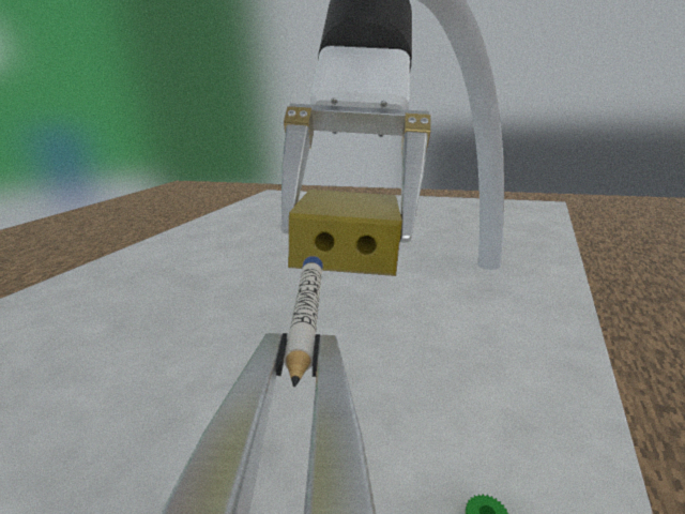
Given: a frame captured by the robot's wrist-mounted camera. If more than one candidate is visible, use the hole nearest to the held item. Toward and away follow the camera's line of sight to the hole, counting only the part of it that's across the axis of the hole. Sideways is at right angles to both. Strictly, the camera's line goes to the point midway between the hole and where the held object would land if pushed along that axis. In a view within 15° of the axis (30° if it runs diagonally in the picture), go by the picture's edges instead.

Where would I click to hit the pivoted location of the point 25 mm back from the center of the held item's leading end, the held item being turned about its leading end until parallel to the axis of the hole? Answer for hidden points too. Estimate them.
[305, 283]
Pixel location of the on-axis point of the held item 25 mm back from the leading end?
[309, 287]
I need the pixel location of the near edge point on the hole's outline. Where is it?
[328, 233]
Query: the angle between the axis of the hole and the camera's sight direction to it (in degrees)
18.2
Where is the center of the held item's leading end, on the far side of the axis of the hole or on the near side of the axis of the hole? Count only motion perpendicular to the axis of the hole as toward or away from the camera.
far side
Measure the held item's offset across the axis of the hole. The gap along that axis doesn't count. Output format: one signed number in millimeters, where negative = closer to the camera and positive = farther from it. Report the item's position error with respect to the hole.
6
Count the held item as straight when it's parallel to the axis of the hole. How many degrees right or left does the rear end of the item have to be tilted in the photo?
5.8° left.
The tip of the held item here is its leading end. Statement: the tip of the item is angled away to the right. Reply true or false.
false
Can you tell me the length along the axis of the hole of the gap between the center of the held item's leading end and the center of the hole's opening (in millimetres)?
22
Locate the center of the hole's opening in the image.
[324, 242]
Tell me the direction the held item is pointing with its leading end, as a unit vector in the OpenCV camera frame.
[0.00, -0.40, 0.92]
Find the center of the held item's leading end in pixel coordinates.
[313, 264]
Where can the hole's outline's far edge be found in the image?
[320, 251]
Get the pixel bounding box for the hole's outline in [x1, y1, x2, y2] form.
[314, 232, 334, 251]
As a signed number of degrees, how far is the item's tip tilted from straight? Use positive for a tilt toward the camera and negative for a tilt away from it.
+2.6°
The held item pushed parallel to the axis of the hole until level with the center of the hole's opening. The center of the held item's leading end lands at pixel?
[318, 250]
